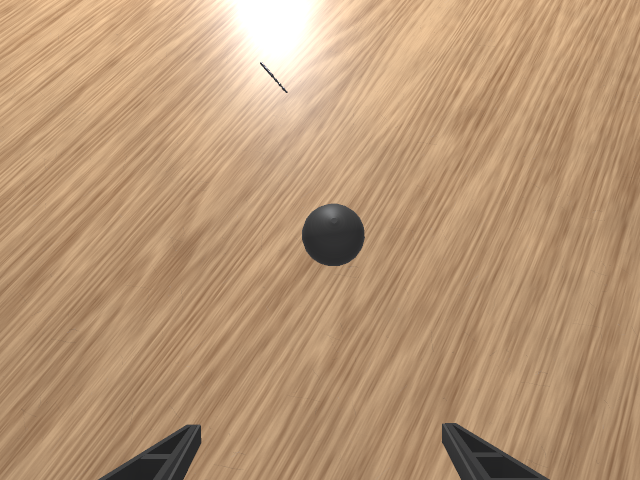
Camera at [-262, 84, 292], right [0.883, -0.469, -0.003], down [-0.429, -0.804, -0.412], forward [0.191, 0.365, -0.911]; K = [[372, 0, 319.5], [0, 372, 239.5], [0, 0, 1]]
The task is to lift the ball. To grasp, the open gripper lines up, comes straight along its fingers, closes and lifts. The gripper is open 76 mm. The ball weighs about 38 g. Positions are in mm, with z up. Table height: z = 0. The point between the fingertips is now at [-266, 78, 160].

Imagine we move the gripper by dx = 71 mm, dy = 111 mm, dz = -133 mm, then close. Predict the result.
It's held firmly, and lifts cleanly.
